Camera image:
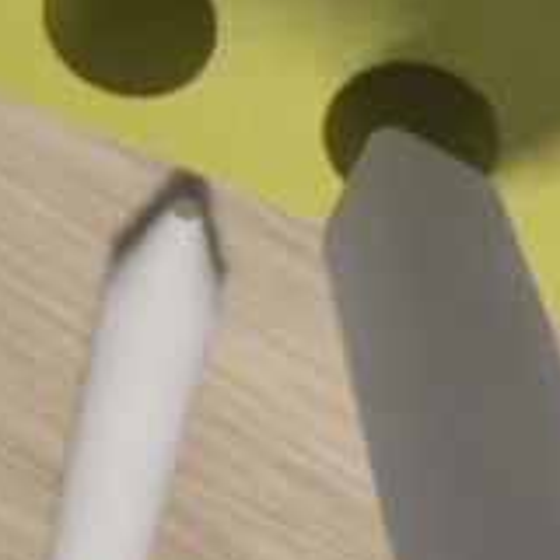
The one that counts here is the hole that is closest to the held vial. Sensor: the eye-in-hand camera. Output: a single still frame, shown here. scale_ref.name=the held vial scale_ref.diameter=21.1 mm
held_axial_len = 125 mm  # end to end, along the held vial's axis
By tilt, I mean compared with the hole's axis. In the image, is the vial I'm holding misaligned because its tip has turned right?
No

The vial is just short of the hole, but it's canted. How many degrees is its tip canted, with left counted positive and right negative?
+16°

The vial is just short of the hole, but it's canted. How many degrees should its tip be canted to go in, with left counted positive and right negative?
-16°

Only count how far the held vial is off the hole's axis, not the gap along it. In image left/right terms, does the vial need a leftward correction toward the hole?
No

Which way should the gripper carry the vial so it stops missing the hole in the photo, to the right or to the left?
It should carry it to the right.
